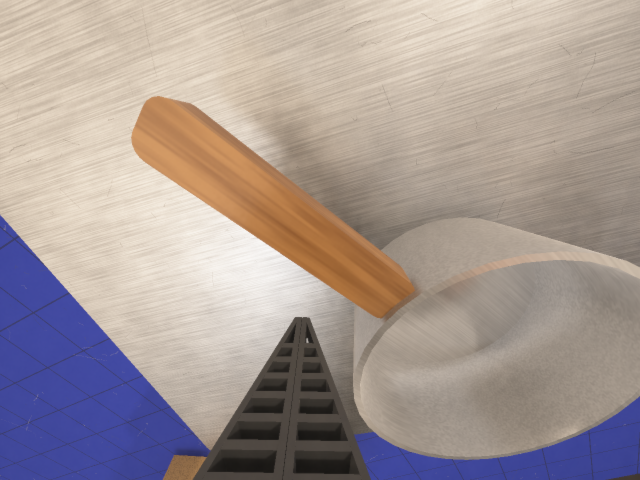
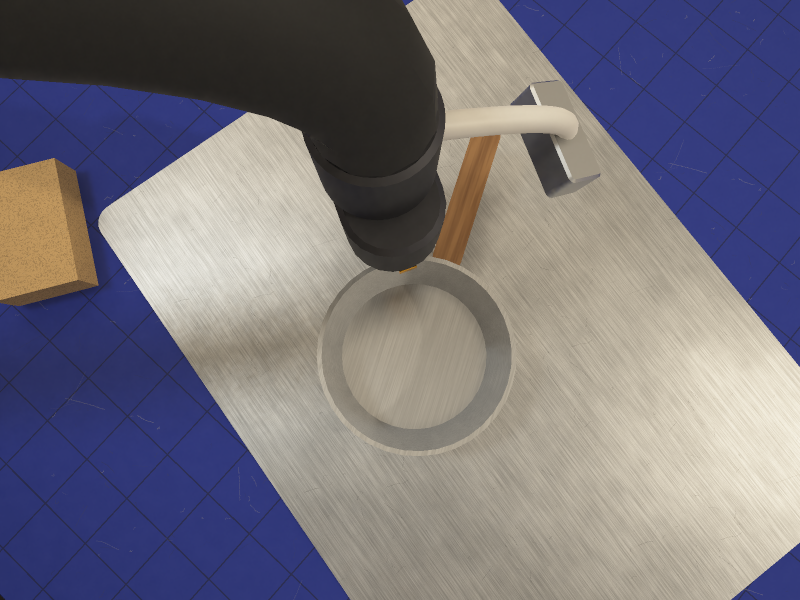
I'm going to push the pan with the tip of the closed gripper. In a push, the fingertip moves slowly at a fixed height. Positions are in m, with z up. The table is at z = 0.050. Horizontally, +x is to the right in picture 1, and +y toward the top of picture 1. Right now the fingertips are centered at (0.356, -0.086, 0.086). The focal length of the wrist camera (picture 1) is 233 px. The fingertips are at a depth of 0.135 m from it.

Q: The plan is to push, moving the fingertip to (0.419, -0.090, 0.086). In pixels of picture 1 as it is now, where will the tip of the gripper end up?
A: (410, 330)

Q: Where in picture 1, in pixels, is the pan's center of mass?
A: (452, 318)

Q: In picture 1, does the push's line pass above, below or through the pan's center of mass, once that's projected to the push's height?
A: Through it

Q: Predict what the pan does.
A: It slides along with almost no turn.

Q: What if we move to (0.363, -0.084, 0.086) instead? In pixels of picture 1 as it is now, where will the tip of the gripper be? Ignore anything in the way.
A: (314, 322)

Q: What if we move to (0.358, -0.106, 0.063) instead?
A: (308, 320)

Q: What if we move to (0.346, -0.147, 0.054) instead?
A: (295, 351)

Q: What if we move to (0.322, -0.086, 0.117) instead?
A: (223, 373)

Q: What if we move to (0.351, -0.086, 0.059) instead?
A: (298, 295)

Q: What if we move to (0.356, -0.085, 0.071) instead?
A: (304, 306)

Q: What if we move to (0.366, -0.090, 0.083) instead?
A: (320, 325)
